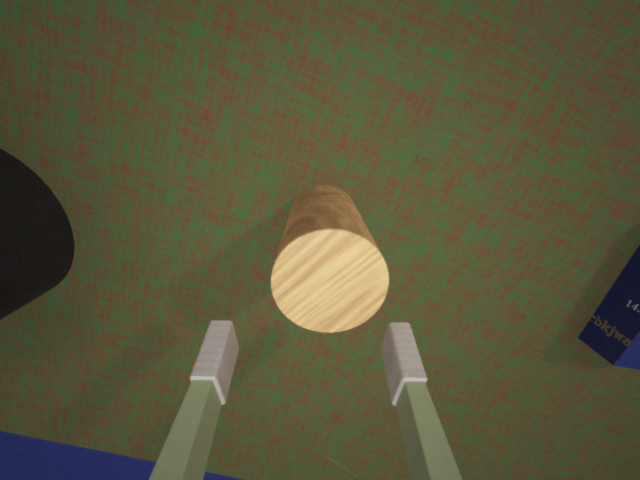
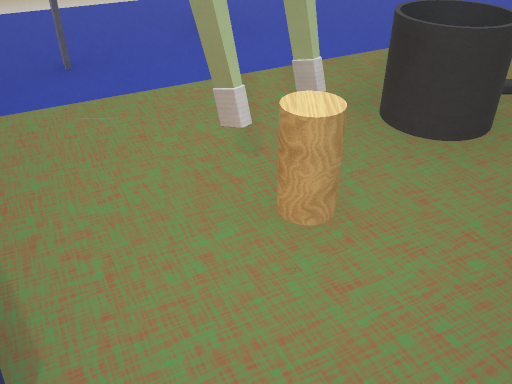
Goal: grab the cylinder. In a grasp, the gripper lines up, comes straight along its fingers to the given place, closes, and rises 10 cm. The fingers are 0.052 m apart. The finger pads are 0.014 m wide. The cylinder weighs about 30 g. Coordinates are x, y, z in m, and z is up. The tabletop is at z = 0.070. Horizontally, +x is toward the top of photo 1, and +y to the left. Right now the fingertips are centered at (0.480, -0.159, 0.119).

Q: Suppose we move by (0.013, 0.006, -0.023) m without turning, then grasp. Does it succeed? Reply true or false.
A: false

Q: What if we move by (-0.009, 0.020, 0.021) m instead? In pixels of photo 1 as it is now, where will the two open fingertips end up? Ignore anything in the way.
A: (151, 408) and (329, 409)
